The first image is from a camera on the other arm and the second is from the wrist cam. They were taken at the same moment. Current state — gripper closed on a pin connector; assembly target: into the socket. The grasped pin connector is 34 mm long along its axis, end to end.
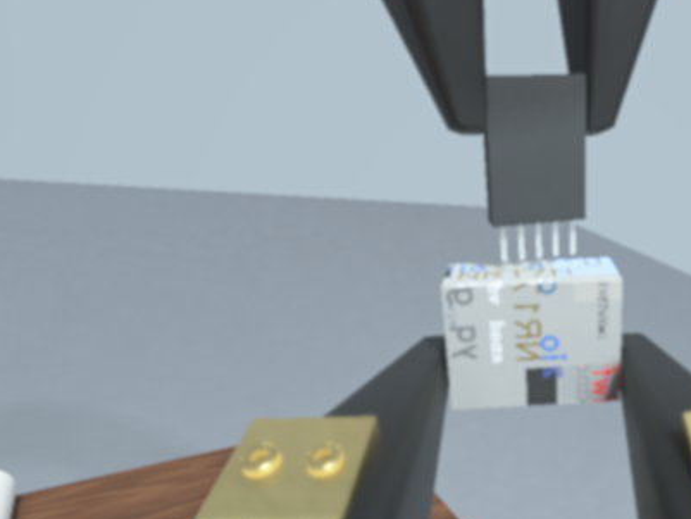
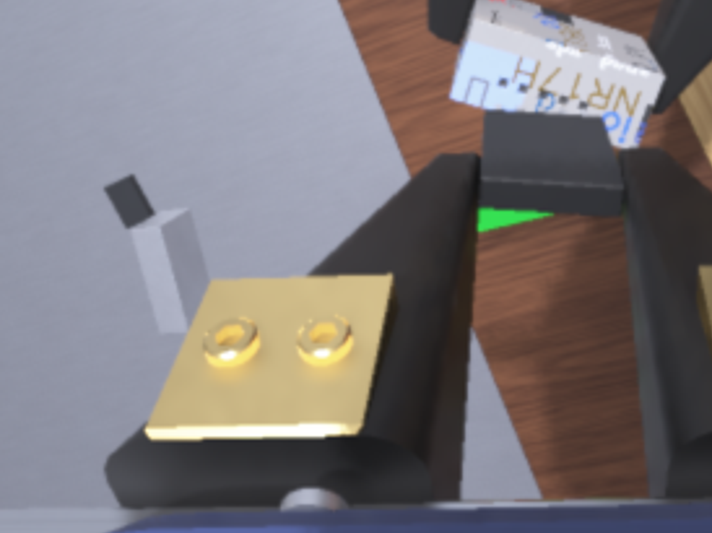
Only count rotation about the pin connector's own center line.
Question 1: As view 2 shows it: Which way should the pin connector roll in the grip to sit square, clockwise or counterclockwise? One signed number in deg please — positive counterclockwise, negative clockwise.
7.3
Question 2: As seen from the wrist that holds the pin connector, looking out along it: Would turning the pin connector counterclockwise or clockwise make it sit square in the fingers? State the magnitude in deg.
counterclockwise, 7.3 degrees
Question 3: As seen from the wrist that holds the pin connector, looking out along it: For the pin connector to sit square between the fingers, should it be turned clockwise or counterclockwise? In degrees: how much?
counterclockwise, 7.3 degrees
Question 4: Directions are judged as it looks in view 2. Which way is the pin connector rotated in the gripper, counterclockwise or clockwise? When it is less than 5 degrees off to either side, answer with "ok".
clockwise
